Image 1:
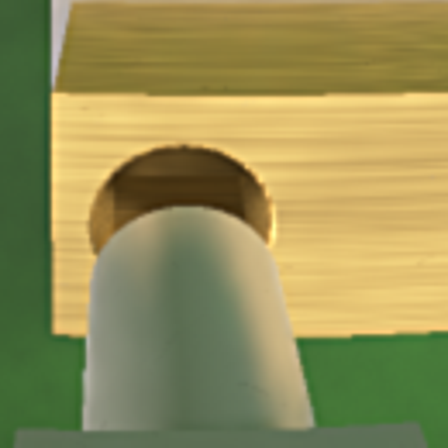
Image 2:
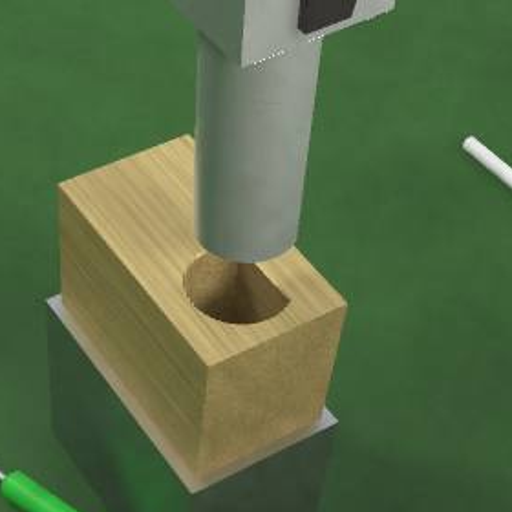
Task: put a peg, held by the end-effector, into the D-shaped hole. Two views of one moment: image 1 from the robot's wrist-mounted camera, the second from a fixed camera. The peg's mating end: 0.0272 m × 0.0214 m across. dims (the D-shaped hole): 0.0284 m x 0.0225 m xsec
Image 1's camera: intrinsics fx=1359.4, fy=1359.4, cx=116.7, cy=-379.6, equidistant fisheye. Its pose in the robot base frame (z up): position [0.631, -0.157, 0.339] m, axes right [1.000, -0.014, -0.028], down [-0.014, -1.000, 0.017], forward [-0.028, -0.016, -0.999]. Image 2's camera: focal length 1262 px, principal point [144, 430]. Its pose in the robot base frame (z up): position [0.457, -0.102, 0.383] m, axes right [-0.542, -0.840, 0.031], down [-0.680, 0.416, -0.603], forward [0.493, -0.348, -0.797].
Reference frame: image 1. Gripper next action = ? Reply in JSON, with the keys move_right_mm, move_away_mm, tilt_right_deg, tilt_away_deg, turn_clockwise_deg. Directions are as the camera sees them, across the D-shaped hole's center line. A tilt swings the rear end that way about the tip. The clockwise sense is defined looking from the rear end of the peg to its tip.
{"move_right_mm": 0.0, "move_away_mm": 0.1, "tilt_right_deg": -1, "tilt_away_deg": 1, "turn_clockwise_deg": 0}
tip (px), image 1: [184, 289]
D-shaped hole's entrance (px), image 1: [182, 227]
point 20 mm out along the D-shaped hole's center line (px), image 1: [184, 287]
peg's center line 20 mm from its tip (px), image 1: [191, 358]
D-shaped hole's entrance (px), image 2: [238, 282]
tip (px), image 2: [245, 224]
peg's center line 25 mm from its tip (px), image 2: [252, 146]
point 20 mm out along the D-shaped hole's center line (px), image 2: [245, 227]
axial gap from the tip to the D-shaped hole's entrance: 21 mm
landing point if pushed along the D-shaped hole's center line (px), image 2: [238, 283]
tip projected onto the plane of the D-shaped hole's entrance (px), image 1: [182, 226]
